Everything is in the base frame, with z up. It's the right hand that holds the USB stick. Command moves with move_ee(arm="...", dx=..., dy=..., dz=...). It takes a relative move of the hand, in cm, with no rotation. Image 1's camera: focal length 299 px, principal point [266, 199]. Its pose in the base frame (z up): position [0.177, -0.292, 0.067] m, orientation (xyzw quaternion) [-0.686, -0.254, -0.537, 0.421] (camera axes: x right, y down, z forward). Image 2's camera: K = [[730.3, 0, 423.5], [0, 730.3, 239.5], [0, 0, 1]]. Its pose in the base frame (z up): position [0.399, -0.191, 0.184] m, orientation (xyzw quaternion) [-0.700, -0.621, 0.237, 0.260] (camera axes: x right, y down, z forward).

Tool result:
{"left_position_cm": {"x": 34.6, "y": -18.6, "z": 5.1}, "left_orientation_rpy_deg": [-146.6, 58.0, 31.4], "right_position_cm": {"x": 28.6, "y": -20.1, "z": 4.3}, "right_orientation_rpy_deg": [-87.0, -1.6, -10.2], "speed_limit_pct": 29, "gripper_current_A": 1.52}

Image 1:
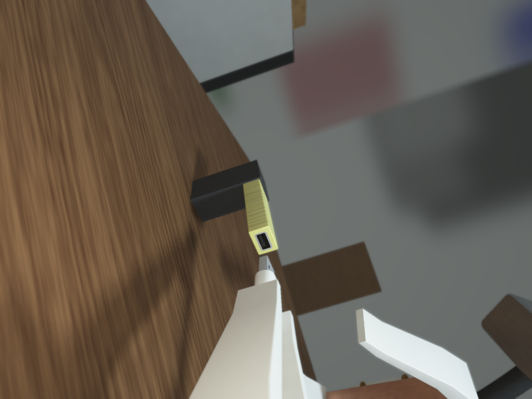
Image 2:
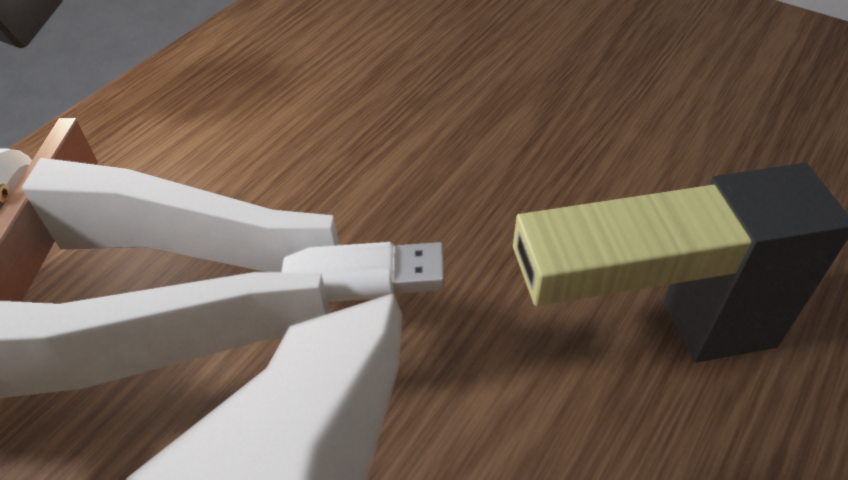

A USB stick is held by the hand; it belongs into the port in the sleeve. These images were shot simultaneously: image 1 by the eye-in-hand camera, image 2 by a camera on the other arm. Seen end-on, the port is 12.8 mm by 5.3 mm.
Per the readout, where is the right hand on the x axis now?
28.6 cm
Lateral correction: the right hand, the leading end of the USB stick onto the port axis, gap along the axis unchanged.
move_ee(arm="right", dx=0.2, dy=0.0, dz=0.0)
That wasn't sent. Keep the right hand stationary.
move_ee(arm="right", dx=0.0, dy=0.0, dz=0.0)
